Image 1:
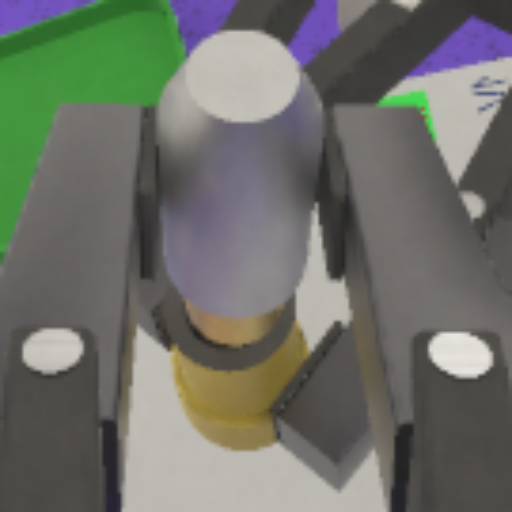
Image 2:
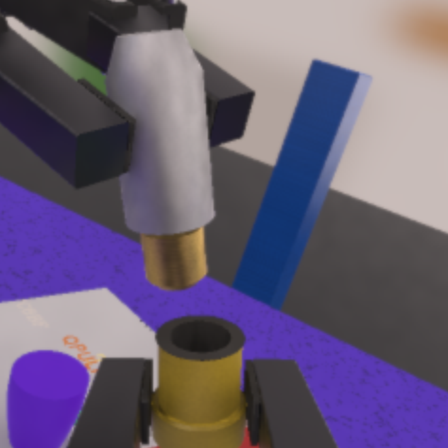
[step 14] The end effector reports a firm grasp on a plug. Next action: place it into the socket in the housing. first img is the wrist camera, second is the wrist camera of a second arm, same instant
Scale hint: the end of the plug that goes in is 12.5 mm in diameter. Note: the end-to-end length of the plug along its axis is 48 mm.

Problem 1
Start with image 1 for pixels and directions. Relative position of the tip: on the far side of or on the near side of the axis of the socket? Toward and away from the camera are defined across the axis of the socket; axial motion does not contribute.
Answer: near side

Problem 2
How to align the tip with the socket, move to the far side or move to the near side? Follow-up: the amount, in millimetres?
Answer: 6 mm to the far side

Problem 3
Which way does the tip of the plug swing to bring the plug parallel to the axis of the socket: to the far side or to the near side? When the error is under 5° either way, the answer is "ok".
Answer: ok

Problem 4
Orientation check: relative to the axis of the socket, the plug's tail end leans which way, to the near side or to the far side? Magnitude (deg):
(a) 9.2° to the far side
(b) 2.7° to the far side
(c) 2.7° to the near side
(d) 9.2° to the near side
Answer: c
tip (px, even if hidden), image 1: (233, 303)
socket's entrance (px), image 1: (229, 305)
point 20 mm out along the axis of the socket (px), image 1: (213, 227)
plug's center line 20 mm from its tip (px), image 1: (236, 222)
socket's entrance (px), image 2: (200, 336)
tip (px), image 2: (177, 280)
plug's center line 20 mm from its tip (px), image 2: (166, 188)
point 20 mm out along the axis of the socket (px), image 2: (202, 245)
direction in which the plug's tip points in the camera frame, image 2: [0.10, 0.91, 0.39]
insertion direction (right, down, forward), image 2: [-0.01, 0.94, 0.34]
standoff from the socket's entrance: 11 mm
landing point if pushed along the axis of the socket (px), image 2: (177, 328)
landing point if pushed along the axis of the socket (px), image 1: (241, 344)

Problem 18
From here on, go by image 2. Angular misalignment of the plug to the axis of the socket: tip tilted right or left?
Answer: right

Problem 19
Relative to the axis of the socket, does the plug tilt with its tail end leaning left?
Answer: yes
